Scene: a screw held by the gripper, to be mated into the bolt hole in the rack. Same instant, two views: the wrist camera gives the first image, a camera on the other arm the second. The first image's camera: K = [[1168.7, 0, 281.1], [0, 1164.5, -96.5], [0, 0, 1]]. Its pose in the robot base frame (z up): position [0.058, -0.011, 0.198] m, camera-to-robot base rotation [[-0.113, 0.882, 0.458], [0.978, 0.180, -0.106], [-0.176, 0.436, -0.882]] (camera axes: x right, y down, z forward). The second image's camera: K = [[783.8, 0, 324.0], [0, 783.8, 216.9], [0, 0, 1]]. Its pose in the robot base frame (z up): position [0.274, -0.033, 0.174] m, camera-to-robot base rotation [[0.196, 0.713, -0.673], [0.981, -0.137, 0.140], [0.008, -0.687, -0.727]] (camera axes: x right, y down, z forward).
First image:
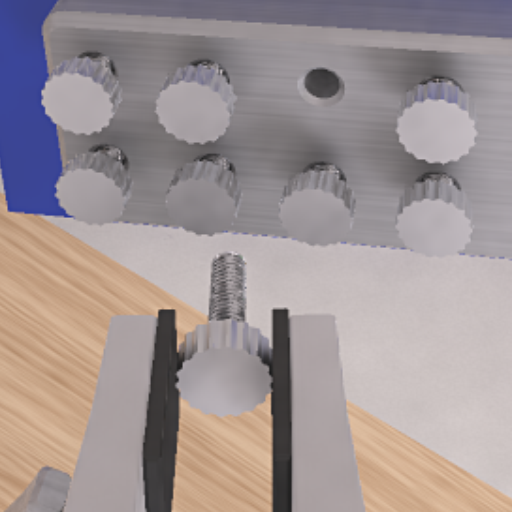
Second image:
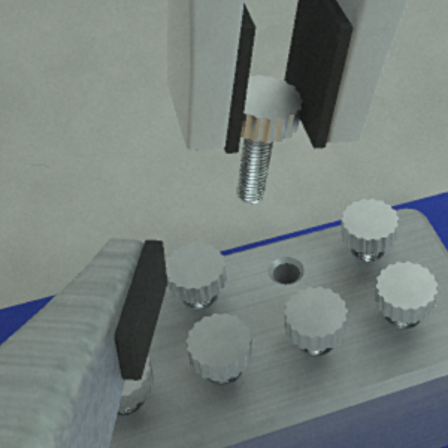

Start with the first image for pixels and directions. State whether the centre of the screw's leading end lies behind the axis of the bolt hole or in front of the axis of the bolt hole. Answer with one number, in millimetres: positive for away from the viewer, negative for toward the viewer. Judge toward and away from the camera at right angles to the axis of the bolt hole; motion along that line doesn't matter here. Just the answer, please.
9.5
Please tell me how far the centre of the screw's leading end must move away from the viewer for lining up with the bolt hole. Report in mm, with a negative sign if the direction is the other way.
-9.5
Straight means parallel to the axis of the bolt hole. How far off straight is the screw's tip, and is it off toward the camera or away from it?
3.1°, away from the camera
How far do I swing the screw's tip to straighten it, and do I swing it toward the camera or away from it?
3.1°, toward the camera
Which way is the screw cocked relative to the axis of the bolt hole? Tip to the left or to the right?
left
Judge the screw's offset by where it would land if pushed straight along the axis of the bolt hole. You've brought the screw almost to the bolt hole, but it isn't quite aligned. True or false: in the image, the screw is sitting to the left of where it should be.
True
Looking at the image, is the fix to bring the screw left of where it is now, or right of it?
The fix is to bring it right.
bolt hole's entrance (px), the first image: [321, 86]
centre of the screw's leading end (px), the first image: [229, 264]
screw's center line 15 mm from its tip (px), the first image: [225, 347]
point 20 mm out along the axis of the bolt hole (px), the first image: [300, 166]
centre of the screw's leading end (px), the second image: [249, 194]
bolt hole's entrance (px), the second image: [286, 270]
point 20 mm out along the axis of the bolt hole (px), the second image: [283, 205]
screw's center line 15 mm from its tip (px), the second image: [260, 125]
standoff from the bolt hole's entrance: 32.8 mm
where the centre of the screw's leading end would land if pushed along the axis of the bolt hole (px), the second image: [259, 308]
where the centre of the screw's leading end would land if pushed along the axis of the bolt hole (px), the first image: [272, 122]
